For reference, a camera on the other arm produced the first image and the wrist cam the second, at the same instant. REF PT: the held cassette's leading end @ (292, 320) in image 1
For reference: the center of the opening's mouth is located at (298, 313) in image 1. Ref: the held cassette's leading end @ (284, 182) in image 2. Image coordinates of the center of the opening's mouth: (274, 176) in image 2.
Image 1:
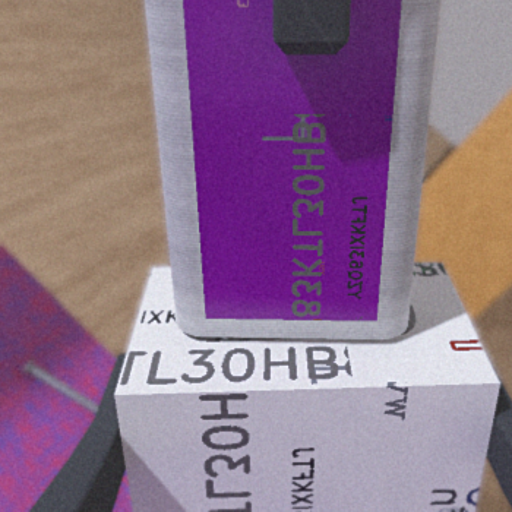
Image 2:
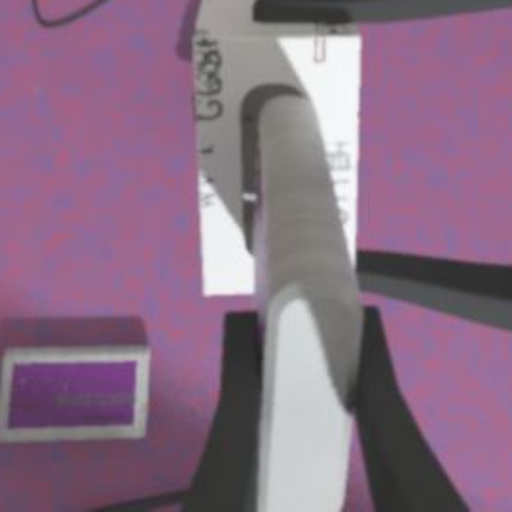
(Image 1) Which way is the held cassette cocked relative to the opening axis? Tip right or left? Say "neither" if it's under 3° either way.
neither
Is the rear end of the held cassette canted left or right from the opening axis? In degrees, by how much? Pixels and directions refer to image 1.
0°
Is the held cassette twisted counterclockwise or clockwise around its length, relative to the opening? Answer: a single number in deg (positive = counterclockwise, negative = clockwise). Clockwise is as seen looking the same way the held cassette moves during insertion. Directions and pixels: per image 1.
-4
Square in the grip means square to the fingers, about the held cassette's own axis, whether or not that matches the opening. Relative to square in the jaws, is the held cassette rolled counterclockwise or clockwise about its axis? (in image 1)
Clockwise
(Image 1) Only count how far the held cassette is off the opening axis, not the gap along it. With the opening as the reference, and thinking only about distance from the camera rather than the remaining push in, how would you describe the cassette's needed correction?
Further from the camera
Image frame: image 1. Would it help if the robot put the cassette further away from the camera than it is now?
Yes
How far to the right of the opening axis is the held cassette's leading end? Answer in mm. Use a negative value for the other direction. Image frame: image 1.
-1
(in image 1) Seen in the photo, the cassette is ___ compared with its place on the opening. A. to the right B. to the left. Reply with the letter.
B
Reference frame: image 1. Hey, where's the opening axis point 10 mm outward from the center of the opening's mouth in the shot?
(299, 266)
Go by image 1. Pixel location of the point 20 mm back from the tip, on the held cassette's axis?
(292, 220)
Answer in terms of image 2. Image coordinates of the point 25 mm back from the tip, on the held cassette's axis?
(291, 247)
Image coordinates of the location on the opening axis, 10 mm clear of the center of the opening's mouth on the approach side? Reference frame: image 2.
(276, 199)
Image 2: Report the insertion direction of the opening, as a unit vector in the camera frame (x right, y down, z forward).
[-0.07, -0.31, 0.95]
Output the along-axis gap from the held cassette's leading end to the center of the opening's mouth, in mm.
0
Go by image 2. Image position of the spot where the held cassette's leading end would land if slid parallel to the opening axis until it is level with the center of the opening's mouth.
(284, 181)
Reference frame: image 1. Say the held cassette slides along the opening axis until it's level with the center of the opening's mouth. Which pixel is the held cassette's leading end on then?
(292, 321)
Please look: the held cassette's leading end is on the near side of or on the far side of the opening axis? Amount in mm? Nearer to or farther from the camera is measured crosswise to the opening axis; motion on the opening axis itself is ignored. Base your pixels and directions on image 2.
1 mm to the far side
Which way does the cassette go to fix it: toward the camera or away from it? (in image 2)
Toward the camera, 1 mm.
